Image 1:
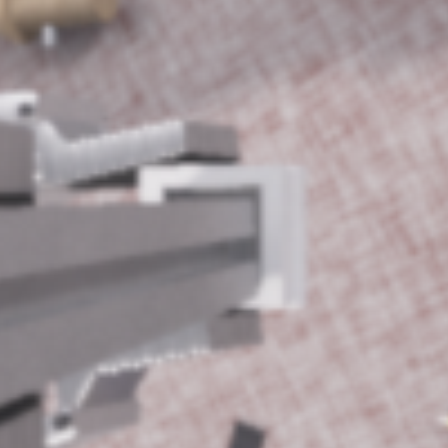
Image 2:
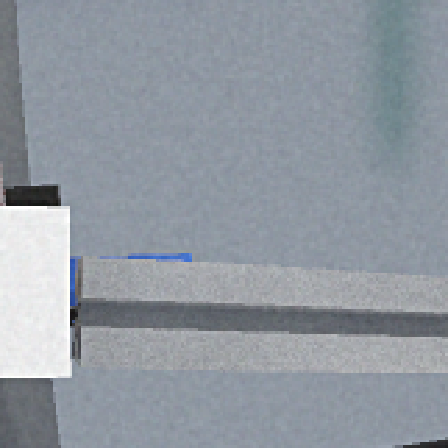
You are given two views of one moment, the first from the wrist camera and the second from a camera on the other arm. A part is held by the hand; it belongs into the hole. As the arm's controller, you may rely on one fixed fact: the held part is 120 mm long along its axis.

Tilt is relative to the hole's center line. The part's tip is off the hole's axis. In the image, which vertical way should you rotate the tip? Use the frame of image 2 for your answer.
Down
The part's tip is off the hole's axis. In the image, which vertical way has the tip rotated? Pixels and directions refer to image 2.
Up
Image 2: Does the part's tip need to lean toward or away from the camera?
It needs to lean toward the camera.
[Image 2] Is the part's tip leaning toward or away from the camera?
It's leaning away from the camera.
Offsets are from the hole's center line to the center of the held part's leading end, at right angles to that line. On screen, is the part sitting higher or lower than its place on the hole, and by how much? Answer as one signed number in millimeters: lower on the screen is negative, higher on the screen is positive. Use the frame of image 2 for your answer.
-2.9 mm
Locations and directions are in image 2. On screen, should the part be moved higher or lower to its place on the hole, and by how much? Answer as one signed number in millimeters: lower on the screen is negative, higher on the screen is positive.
+2.9 mm
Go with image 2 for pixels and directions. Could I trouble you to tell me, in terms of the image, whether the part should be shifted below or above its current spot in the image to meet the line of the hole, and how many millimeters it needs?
Above, 2.9 mm
